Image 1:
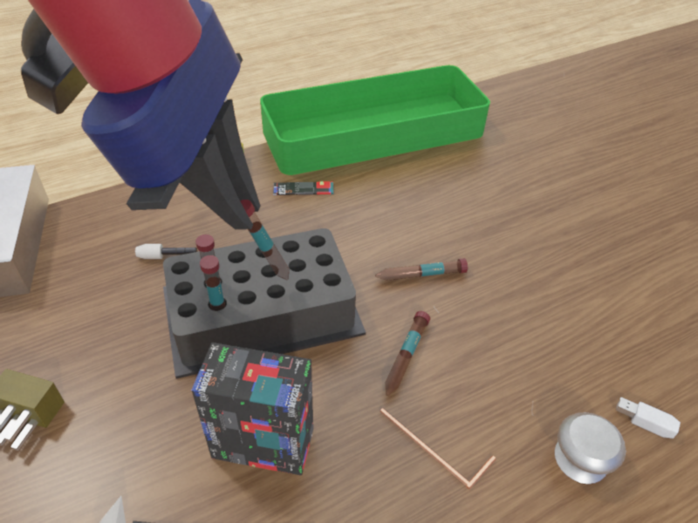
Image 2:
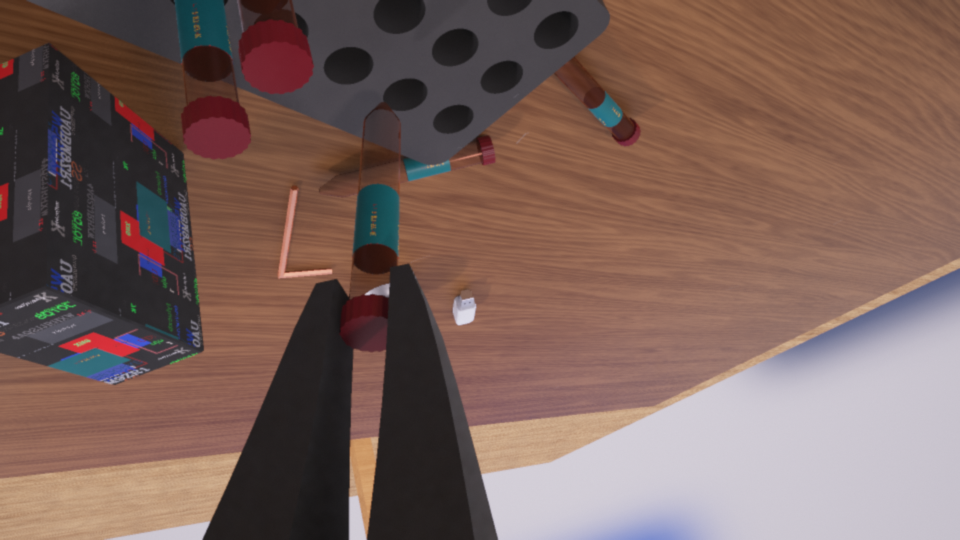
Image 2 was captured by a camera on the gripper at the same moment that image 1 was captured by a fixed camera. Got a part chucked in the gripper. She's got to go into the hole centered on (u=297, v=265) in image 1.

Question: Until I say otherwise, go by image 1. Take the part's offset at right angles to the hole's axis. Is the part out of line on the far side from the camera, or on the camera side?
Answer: On the camera side, 23 mm.

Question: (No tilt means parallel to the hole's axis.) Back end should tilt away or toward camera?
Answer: away

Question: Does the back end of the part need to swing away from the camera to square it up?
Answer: Yes

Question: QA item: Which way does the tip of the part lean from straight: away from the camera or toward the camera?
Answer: The tip leans 3° away from the camera.

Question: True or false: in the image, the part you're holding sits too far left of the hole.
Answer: True

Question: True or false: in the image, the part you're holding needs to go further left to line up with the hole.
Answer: False

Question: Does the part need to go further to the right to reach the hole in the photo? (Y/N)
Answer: Y

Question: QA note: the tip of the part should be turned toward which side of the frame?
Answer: Left

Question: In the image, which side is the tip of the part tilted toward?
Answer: Right

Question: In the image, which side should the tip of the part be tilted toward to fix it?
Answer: Left
